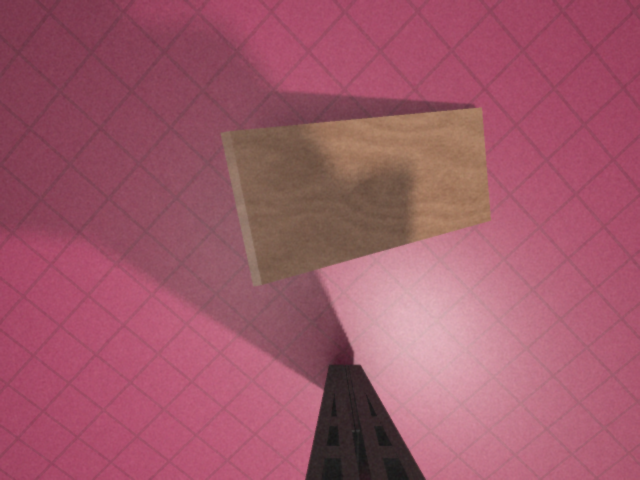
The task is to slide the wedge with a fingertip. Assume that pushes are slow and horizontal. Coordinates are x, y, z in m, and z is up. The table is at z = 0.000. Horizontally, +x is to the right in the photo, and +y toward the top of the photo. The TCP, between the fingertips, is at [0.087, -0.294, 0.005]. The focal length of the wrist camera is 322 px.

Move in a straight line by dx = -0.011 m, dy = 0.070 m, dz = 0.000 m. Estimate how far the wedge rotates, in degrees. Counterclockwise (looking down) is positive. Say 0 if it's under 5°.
-26
